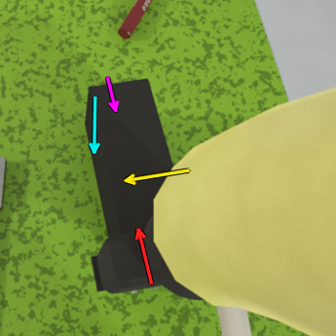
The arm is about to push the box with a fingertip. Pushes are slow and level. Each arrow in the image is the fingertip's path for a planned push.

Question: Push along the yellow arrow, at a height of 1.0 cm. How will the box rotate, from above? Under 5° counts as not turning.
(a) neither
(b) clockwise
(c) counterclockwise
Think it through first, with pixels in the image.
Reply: The push goes from (188, 170) to (126, 180).
In the image, it goes mostly left.
The center of mass is at (130, 170). Projected to the push's height, it's at (126, 179).
The push's line passes through the center of mass.
Pushing left, through the center of mass, slides it with almost no turn.
Answer: a
